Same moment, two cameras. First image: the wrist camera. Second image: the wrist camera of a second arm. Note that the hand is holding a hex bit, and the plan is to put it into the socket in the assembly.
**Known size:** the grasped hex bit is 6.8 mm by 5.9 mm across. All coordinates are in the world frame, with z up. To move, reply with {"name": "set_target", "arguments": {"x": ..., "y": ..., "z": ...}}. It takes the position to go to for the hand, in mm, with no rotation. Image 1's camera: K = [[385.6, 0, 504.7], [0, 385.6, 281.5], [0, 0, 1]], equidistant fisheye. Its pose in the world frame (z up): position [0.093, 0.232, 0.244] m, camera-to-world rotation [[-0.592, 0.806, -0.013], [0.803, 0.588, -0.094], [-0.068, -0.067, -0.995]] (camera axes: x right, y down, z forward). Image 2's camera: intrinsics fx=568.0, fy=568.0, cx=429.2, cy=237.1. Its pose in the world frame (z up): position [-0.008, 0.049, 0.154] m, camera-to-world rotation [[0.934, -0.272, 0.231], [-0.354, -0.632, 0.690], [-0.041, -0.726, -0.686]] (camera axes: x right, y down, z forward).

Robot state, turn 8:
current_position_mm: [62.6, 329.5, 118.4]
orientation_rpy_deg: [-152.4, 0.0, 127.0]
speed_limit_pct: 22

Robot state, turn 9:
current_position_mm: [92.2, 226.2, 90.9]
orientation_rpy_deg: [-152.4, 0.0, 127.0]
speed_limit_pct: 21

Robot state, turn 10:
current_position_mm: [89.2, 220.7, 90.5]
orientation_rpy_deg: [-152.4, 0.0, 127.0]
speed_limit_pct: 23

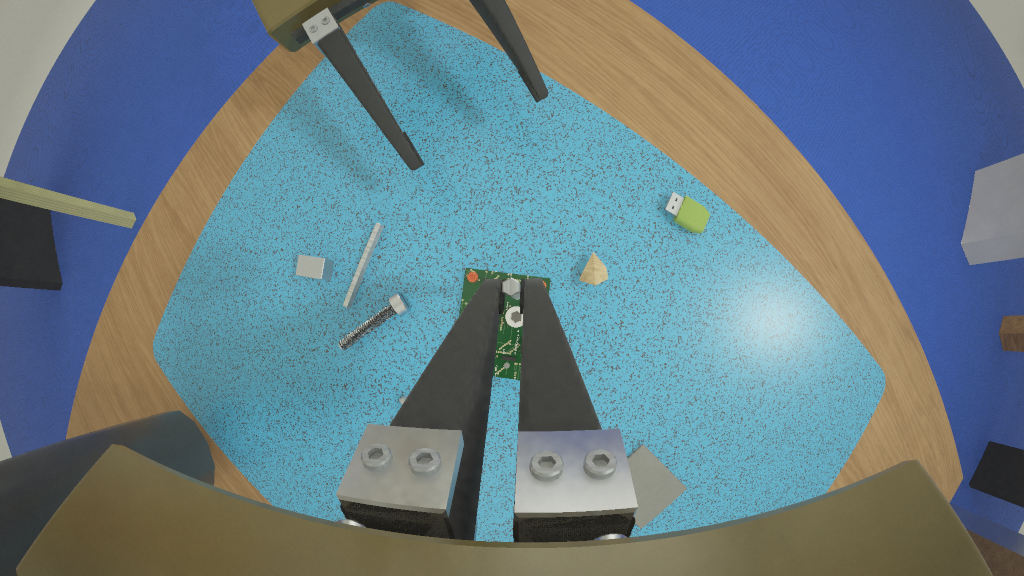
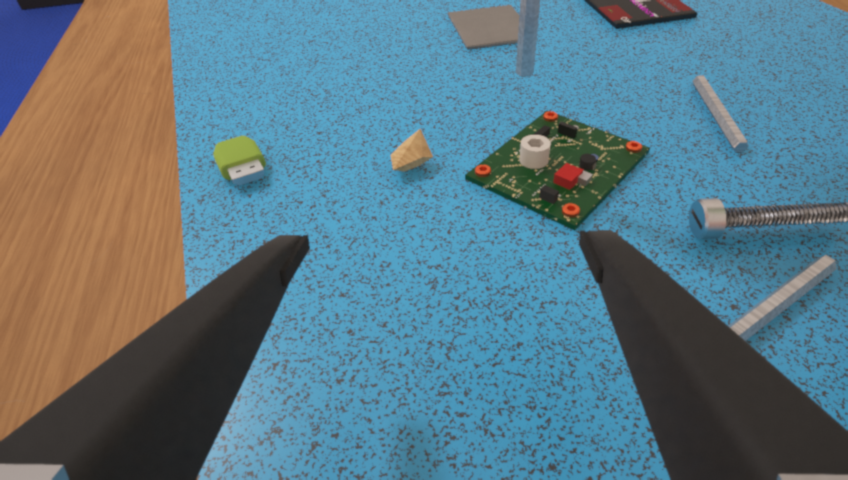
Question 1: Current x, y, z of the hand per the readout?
[89.2, 220.7, 90.5]
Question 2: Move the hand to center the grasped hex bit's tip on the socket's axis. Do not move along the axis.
{"name": "set_target", "arguments": {"x": 100.6, "y": 226.4, "z": 90.5}}
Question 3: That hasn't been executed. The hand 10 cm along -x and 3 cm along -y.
{"name": "set_target", "arguments": {"x": -10.8, "y": 190.7, "z": 90.5}}
